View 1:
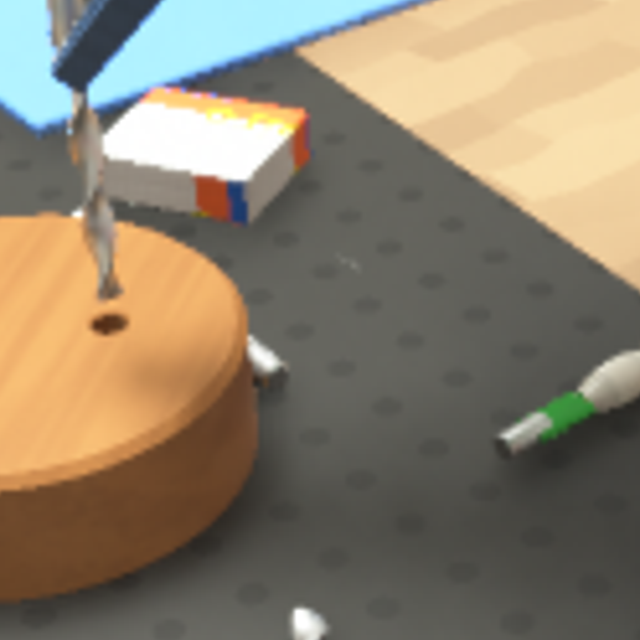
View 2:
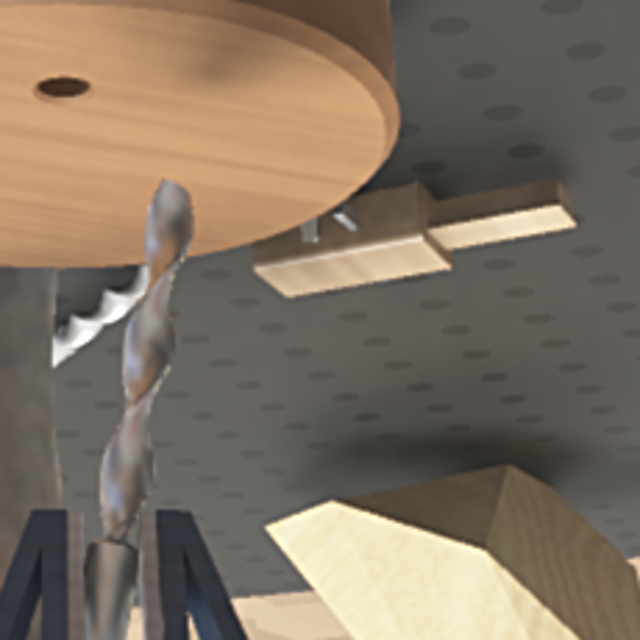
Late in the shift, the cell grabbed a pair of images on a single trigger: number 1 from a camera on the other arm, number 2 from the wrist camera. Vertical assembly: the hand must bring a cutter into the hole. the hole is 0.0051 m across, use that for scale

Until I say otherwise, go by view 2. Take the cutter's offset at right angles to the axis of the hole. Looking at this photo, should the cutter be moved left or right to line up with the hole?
It should be moved left.
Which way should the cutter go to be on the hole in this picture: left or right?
left
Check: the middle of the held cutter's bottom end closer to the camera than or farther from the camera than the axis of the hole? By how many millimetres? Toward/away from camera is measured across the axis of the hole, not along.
Closer, 0.4 mm
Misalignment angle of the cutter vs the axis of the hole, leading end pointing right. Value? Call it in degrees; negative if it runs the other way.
11
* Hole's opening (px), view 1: (109, 322)
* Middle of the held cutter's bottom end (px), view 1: (109, 297)
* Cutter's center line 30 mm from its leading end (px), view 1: (75, 73)
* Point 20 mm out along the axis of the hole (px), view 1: (90, 195)
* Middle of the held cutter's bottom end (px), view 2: (176, 189)
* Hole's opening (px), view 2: (63, 90)
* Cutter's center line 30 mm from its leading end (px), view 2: (120, 512)
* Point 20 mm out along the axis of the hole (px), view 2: (64, 292)
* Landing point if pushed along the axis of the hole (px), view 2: (172, 87)
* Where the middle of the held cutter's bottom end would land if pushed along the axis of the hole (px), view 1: (118, 362)
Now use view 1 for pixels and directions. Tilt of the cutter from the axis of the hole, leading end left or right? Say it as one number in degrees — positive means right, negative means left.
0
